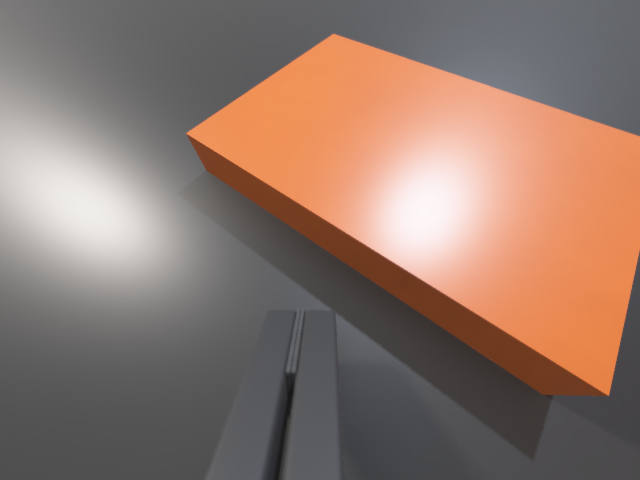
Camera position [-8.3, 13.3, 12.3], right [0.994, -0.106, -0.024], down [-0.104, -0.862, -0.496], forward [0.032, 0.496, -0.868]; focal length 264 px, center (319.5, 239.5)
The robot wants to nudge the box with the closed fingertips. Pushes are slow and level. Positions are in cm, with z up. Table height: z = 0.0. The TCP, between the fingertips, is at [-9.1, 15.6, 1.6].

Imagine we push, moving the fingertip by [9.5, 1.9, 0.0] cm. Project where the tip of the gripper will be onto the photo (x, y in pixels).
[513, 258]

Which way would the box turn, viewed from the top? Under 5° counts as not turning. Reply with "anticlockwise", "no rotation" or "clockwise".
anticlockwise
